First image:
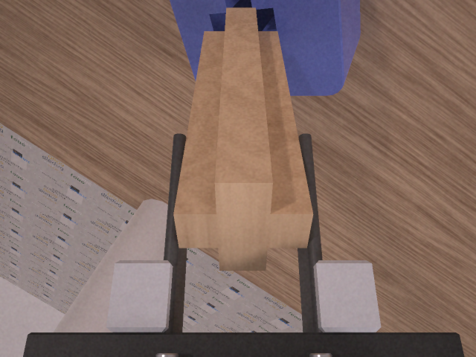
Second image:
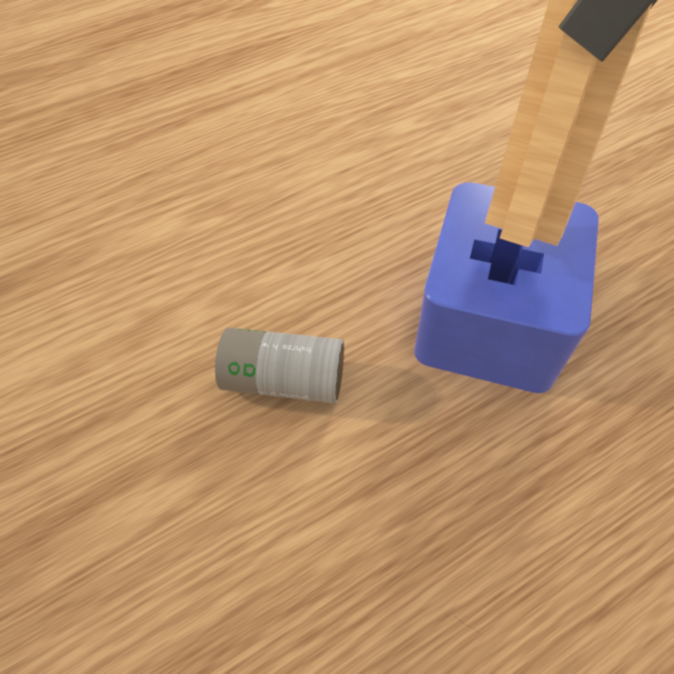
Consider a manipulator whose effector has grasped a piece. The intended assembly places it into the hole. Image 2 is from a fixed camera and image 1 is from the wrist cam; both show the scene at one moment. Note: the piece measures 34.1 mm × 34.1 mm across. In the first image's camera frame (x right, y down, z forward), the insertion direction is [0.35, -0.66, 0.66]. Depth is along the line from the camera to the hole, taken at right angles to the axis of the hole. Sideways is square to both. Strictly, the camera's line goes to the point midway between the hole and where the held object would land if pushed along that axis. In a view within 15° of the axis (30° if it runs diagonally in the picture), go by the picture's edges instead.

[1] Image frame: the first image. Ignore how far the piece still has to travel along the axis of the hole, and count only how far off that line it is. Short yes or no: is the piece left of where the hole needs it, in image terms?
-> No
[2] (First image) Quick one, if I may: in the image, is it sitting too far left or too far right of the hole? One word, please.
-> right
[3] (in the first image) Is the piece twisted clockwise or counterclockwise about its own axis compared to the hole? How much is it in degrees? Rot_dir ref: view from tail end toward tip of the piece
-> Clockwise, 13°
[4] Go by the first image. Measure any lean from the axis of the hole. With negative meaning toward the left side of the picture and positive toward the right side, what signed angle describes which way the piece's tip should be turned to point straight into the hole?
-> +14°
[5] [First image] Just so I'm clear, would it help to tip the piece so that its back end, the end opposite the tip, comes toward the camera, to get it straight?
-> No
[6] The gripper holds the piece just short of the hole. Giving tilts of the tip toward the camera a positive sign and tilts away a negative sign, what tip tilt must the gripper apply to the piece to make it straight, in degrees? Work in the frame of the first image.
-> +15°
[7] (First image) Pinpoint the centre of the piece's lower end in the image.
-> [240, 44]
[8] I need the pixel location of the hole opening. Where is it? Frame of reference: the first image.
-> [242, 24]
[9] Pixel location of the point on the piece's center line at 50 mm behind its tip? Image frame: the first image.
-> [241, 99]
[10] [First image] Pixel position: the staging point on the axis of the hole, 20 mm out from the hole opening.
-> [228, 42]
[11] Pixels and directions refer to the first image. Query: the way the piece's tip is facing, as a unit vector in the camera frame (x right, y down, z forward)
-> [0.00, -0.66, 0.75]
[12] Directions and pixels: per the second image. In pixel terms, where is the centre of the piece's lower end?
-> [523, 229]
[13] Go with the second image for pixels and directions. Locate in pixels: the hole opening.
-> [506, 256]
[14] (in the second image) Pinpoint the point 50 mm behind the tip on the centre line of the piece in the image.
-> [560, 120]
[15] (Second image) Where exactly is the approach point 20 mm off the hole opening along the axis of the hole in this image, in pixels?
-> [516, 227]
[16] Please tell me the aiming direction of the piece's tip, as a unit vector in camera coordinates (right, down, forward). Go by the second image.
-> [-0.10, 0.79, 0.60]
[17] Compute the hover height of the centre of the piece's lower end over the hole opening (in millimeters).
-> 16 mm
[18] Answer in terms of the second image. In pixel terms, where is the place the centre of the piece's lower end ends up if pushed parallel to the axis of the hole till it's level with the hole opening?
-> [515, 251]
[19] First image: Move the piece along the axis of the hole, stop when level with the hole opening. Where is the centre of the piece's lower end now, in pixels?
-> [251, 31]
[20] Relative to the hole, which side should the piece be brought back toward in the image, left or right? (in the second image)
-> Left
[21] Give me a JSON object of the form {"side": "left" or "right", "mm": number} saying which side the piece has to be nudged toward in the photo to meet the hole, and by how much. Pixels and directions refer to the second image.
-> {"side": "left", "mm": 3}
